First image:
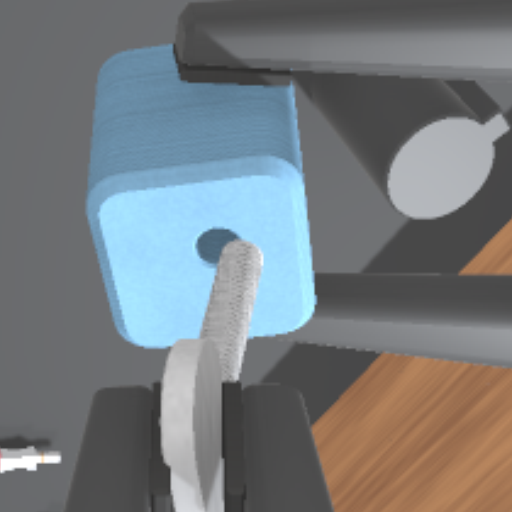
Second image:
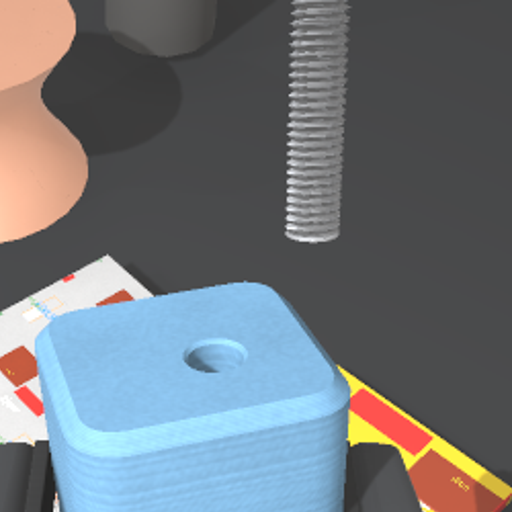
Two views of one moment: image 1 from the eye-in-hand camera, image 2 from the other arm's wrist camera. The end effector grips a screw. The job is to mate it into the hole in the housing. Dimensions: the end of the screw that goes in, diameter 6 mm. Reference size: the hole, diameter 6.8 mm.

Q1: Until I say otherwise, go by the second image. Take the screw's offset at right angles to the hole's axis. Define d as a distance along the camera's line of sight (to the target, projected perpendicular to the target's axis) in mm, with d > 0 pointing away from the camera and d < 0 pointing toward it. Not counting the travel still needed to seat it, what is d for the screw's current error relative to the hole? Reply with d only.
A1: -0.8
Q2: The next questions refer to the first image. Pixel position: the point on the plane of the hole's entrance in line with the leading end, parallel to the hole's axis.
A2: [238, 188]
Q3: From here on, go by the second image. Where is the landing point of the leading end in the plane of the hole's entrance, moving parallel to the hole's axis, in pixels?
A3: [307, 358]
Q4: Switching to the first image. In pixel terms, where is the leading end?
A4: [242, 257]
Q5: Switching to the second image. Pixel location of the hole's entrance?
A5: [215, 355]
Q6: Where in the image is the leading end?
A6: [312, 235]
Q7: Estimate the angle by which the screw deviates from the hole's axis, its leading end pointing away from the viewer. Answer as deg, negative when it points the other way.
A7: -10
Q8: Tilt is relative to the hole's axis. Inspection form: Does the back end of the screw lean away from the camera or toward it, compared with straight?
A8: The back end leans 10° away from the camera.
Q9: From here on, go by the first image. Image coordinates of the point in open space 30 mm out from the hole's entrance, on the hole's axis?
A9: [222, 389]
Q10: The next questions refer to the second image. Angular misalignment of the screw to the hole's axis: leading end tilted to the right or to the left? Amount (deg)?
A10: left, 1°
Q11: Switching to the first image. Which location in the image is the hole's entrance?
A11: [218, 248]
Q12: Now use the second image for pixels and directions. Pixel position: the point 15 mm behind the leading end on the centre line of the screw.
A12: [317, 89]
